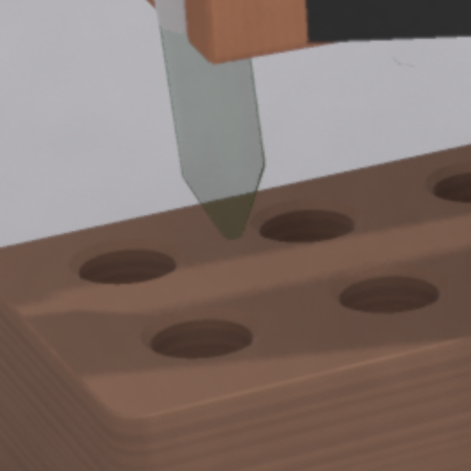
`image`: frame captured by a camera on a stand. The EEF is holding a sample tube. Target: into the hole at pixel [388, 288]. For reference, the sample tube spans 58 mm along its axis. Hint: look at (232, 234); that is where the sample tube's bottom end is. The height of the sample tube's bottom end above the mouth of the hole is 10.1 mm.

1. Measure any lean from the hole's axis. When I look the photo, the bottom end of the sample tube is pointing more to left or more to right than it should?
right
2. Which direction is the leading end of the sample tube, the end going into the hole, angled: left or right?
right
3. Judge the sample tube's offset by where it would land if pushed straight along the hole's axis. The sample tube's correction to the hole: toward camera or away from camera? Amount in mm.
Away from camera, 4.4 mm.
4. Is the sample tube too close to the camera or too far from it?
Too close
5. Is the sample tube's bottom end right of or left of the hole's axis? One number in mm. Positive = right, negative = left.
-18.0
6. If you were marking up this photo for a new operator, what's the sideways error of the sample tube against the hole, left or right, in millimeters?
Left, 18.0 mm
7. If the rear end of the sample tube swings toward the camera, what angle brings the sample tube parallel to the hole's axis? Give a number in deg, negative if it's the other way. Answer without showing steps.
-5.8
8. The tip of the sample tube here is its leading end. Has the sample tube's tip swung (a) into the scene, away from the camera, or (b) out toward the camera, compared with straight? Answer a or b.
a
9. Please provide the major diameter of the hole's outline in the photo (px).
100 px
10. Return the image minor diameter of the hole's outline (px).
41 px
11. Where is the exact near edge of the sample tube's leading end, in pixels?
(233, 239)
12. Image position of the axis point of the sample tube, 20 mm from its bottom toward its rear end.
(211, 81)
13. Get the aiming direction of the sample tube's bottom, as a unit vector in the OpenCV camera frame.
[0.10, 0.84, 0.53]
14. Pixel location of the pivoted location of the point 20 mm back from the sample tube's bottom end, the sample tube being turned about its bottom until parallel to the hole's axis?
(221, 73)
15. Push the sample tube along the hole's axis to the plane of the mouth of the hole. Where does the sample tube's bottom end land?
(238, 312)
